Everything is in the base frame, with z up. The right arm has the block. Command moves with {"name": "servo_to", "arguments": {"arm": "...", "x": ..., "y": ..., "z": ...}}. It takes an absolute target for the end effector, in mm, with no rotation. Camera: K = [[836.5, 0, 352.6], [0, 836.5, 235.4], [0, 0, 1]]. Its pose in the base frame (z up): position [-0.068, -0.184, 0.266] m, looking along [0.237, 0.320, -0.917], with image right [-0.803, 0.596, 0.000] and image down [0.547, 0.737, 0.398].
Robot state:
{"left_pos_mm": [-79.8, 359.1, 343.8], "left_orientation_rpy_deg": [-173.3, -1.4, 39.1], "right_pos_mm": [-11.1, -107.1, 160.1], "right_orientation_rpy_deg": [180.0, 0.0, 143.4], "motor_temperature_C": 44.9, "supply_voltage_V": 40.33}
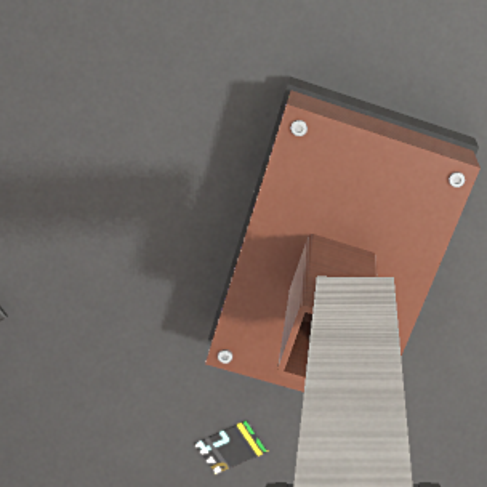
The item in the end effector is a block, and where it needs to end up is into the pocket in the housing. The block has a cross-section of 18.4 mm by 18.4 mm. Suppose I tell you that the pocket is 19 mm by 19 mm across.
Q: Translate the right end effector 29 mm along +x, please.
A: {"name": "servo_to", "arguments": {"arm": "right", "x": 17.9, "y": -107.1, "z": 160.1}}
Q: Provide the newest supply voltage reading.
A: 40.33 V
